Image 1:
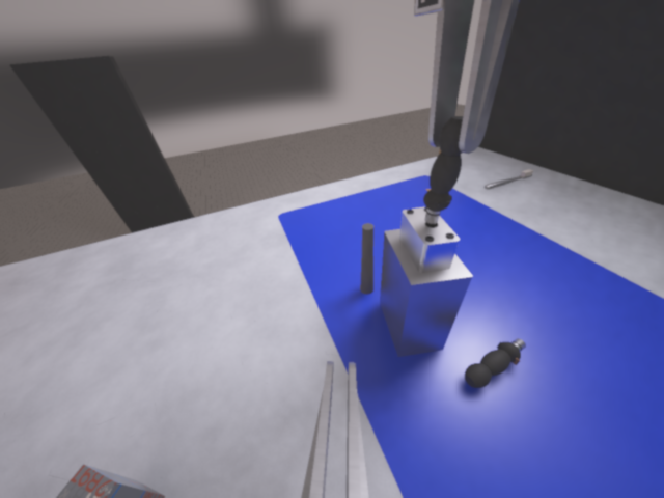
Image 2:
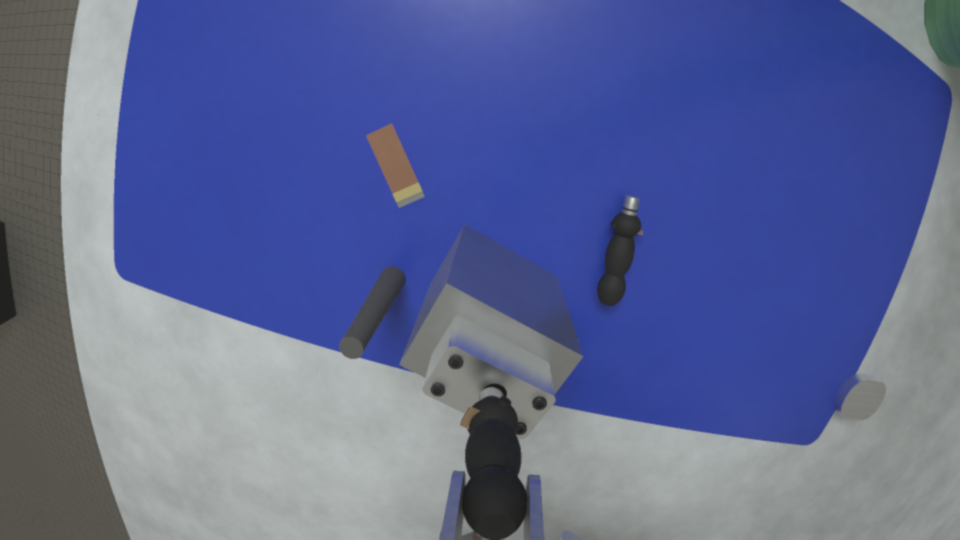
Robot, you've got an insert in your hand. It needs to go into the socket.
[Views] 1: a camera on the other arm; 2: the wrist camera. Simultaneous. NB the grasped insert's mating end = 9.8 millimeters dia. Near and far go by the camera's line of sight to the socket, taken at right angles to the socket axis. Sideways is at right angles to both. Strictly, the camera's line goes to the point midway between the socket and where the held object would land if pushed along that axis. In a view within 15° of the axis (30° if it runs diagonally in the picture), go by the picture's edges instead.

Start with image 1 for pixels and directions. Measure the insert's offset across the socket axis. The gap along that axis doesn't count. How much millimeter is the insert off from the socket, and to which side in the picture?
1.1 mm to the left
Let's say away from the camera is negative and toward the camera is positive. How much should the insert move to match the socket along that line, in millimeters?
+0.8 mm
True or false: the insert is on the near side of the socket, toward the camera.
False
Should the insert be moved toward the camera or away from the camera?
toward the camera
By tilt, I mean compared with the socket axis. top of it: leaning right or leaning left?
right
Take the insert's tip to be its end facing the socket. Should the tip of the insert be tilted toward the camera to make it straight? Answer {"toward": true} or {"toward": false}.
{"toward": false}
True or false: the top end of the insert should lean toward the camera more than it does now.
True
